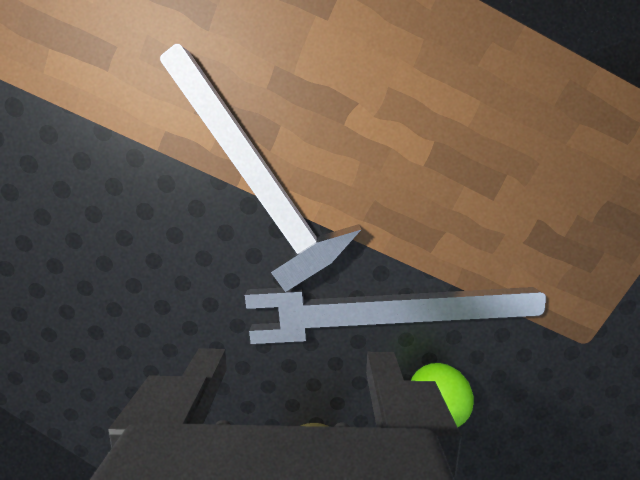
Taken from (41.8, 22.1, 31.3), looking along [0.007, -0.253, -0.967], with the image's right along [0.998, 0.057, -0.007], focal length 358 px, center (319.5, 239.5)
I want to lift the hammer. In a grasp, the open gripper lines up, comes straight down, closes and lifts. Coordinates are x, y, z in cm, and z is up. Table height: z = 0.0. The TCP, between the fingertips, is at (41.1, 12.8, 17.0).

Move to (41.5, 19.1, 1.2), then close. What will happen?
A finger hits the hammer on the way in.

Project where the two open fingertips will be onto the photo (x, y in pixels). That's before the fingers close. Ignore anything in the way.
(279, 182) and (354, 183)

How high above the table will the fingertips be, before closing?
1.2 cm

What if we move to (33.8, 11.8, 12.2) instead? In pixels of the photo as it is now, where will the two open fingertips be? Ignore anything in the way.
(123, 318) and (230, 320)

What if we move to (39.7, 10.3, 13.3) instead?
(219, 356) and (329, 358)

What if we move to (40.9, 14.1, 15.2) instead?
(231, 311) and (359, 314)

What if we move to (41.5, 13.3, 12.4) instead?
(254, 303) and (364, 305)
